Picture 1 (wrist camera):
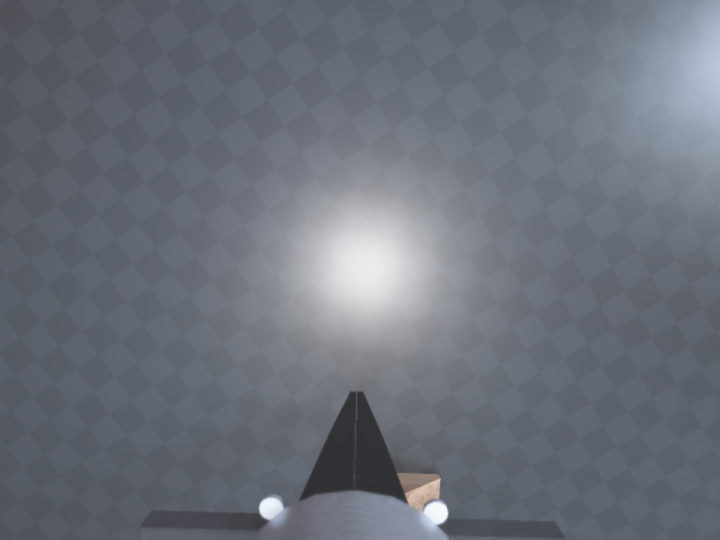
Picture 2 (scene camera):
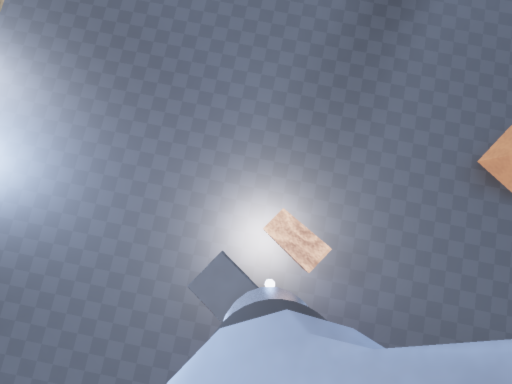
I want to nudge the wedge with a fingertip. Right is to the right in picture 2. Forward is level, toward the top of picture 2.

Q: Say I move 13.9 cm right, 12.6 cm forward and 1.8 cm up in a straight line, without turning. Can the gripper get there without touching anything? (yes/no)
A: no
